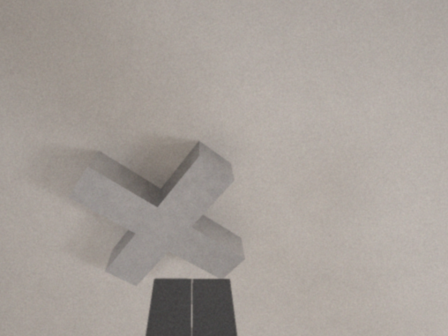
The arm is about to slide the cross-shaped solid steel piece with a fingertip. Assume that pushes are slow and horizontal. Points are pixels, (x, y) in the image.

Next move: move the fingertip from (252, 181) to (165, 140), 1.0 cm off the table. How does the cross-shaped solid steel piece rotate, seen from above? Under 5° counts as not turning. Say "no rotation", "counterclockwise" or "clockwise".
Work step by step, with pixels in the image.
In the image, it goes mostly left.
The center of mass is at (164, 219).
The push's line passes above the center of mass.
Pushing left, above the center of mass, turns it counterclockwise.
Answer: counterclockwise
